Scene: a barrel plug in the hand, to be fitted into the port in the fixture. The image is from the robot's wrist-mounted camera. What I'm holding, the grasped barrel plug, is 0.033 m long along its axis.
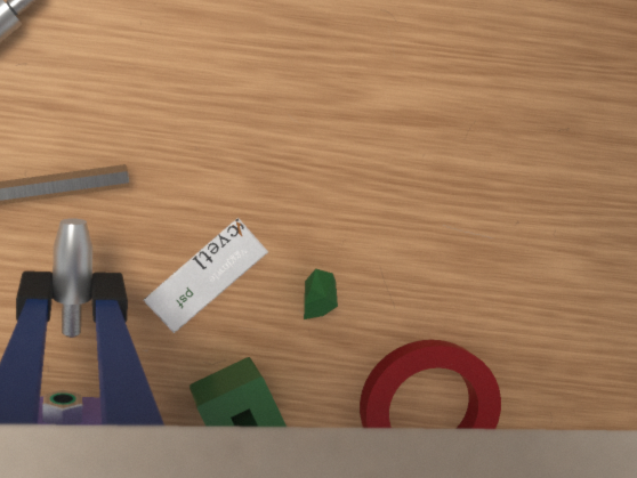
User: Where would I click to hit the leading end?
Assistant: [71, 334]

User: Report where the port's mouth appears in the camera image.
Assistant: [62, 398]

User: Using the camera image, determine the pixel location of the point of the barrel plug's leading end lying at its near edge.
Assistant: [71, 337]

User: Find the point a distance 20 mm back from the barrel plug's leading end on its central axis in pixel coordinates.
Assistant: [72, 266]

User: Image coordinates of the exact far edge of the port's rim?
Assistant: [63, 394]

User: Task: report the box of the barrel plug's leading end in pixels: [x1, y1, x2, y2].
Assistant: [64, 332, 78, 337]

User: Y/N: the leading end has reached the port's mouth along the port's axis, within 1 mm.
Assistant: no

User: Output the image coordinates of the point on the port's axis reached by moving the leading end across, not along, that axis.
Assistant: [64, 339]

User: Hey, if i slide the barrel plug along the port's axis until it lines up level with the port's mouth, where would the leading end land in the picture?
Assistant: [69, 393]

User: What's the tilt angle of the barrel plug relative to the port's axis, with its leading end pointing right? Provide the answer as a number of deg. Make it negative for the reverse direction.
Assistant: 0

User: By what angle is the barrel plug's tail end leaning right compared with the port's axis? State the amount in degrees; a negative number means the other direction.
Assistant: 0

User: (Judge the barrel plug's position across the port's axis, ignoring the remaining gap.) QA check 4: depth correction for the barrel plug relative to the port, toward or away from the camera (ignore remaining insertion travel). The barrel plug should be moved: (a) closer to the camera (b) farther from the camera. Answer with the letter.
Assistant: a

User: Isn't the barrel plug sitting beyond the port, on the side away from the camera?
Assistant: Yes

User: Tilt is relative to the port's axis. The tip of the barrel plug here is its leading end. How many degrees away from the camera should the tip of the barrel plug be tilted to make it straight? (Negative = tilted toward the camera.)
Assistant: -3°

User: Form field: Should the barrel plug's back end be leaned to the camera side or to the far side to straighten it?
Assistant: The back end should be leaned 3° to the far side.

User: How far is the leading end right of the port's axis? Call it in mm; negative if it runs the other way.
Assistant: 1.9

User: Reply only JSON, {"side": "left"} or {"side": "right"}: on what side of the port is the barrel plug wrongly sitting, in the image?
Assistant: {"side": "right"}

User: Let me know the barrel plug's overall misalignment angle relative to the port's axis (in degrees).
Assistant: 3
